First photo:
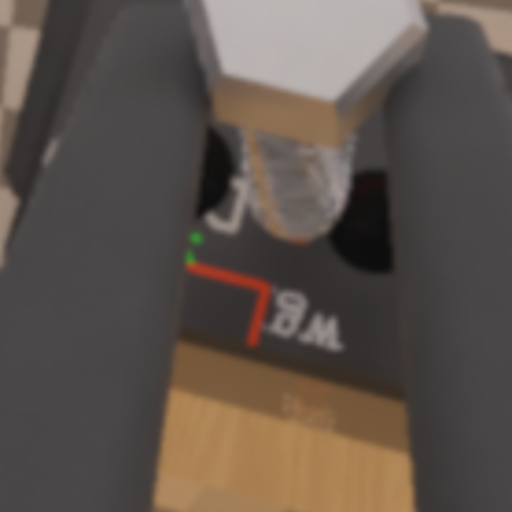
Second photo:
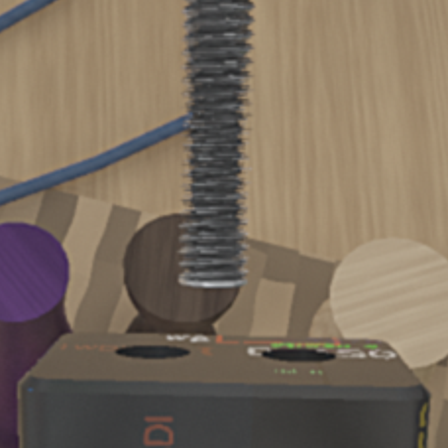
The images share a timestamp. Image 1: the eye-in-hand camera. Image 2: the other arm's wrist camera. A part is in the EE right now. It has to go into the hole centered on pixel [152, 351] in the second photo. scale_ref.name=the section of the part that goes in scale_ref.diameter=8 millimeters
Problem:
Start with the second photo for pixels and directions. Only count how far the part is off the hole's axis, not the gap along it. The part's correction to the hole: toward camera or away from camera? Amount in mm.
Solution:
Toward camera, 0.7 mm.
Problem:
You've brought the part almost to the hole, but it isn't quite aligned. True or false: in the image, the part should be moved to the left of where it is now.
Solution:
True
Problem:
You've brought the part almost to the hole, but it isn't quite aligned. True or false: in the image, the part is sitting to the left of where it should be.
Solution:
False
